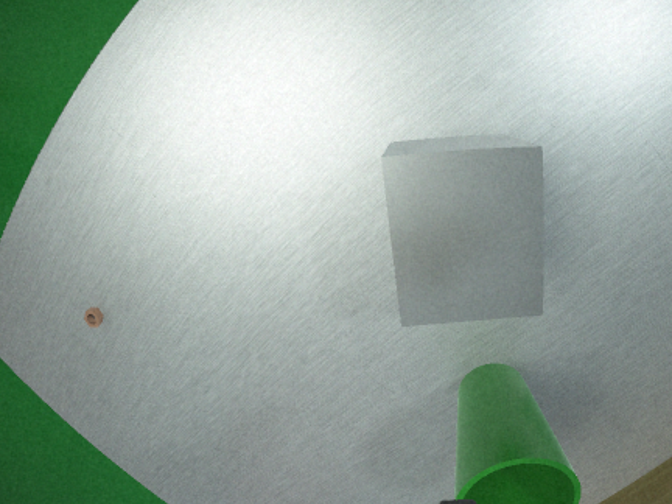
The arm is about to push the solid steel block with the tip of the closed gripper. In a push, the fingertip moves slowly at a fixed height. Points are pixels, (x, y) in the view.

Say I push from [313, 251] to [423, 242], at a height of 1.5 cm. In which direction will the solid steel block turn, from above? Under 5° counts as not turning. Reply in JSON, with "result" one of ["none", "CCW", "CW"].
{"result": "CCW"}
